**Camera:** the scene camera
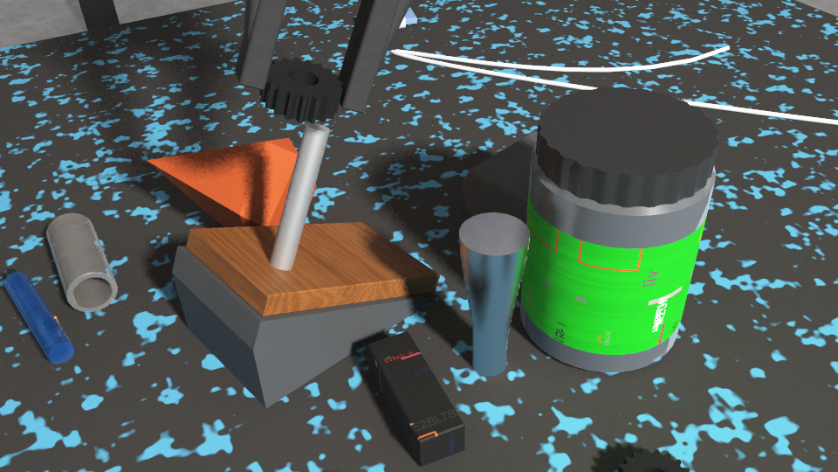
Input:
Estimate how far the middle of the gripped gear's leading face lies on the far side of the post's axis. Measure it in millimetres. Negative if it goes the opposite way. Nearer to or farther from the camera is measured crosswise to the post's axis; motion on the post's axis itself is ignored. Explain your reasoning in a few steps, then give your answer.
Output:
Leading end at (298, 101), post at (317, 126)
Gap along the axis ≈ 13.1 mm
Pushed straight on, it lands at (288, 142)
Its miss has a component of 23.1 px nearer to the camera
Scale that way ≈ 0.75 px/mm
Offset = 23.1 / 0.75 = 30.8 mm
So: -30.8
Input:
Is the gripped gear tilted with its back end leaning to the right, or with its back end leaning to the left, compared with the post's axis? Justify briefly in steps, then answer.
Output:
Leading end at (298, 101)
10 mm back along its center line: (304, 72)
If it were straight, that would be at (307, 69)
The difference has a component of 1.4 px to the left
At about 3.44 px/mm, that's 1.4 / 3.44 = 0.4 mm
Its back end leans asin(0.4 / 10) = 2° that way, so its leading end points to the right
So: Left
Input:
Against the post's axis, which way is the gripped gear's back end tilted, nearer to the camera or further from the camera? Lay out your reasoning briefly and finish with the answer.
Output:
If it were straight, the gripped gear would be seen about 78° from end-on
It's seen about 60° from end-on
Its back end leans 78 - 60 = 18° nearer to the camera, so its leading end points further from the camera
So: Nearer
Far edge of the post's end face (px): (318, 123)
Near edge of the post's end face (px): (317, 129)
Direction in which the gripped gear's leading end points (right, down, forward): [-0.26, 0.76, 0.60]
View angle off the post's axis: 77°
